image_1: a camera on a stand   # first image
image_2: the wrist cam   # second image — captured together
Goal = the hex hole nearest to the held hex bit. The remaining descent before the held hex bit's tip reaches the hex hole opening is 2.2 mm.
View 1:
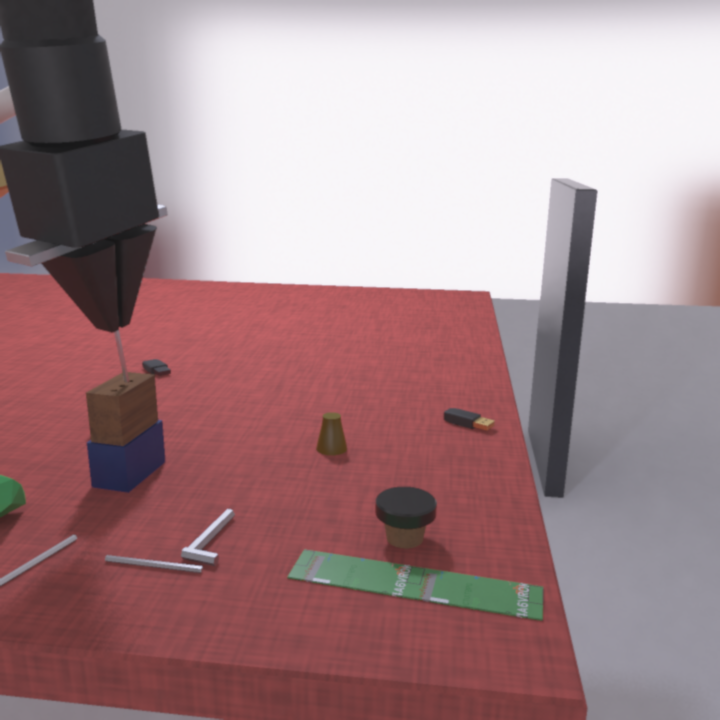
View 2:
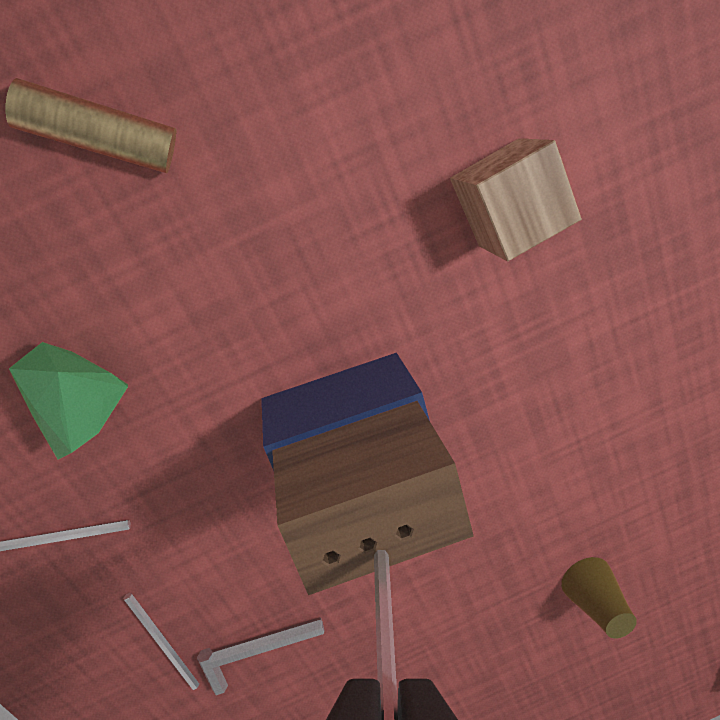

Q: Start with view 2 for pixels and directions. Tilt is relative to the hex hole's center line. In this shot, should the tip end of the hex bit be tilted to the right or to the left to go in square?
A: It should be tilted to the left.
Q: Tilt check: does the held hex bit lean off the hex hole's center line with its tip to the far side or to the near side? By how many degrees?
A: Near side, 0.6 degrees
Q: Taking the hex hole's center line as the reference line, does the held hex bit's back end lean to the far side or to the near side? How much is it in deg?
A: Far side, 0.6 degrees
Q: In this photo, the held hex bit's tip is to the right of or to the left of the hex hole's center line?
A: Right
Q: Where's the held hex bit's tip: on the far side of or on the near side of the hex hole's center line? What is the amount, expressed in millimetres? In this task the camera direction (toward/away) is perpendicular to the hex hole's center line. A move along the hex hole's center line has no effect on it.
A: Far side, 1.8 mm
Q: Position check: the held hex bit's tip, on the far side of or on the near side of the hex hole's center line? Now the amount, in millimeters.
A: Far side, 1.8 mm
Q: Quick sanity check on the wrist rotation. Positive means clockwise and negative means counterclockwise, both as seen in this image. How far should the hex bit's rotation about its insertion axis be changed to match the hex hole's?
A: -15.8°
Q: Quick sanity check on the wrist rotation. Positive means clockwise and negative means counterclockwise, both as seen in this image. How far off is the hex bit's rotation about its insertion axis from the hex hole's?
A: 15.8°
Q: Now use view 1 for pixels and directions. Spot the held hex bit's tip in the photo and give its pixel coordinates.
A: (126, 381)
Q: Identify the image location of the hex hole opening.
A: (122, 385)
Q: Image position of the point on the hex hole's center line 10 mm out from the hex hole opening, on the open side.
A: (120, 370)
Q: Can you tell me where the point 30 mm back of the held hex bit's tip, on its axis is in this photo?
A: (117, 338)
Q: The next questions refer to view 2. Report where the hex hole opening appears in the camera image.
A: (367, 545)
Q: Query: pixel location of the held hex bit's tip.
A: (381, 554)
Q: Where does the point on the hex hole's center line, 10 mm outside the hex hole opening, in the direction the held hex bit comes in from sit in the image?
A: (376, 576)
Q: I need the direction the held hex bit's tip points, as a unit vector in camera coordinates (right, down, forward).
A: [0.00, -0.43, 0.90]
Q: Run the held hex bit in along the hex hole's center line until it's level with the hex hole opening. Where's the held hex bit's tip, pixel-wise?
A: (379, 548)
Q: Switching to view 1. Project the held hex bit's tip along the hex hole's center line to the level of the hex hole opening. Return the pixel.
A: (127, 384)
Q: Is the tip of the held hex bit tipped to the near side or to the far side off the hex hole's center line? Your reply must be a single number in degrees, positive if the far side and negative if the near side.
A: 8.9
